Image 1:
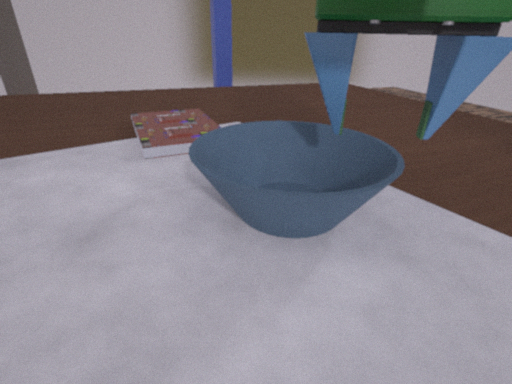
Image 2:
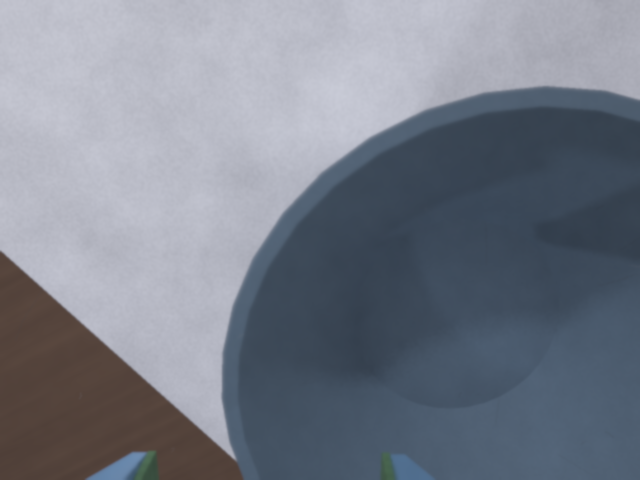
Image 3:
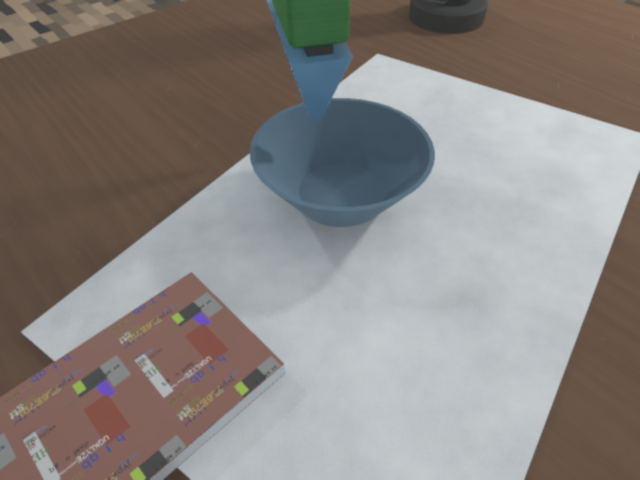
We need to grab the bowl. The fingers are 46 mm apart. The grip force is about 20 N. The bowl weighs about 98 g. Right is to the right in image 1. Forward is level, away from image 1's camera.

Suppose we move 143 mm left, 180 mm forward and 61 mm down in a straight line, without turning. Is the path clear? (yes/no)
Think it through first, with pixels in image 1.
Path of the gripper's tip: (378, 135) to (201, 137)
Height above the table: 50 mm to -11 mm
After 28 mm, a finger hits the bowl at (376, 138).
Answer: no
